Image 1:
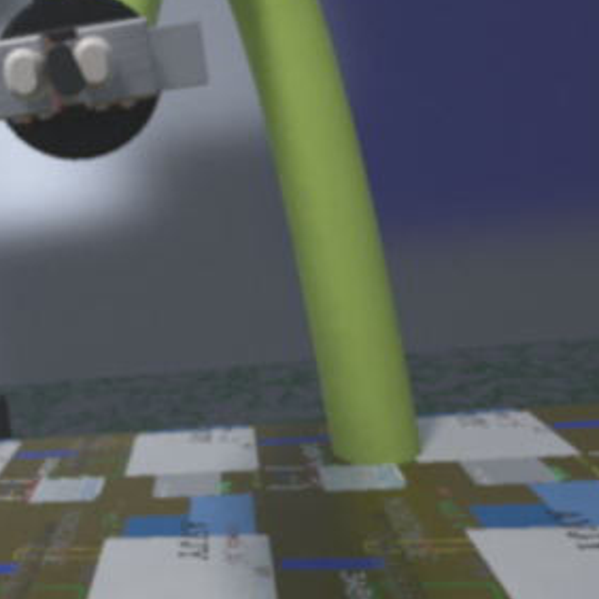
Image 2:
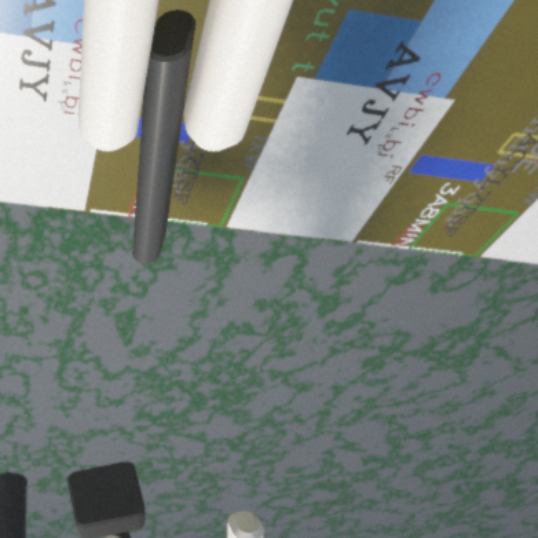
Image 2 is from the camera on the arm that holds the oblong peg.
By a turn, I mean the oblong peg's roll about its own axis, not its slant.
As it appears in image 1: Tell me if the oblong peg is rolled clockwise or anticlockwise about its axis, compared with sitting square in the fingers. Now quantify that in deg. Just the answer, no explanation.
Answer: 16° anticlockwise
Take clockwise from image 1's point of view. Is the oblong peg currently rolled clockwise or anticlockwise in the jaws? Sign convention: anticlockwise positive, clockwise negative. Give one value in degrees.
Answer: 16
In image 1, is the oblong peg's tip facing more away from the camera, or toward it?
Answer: toward
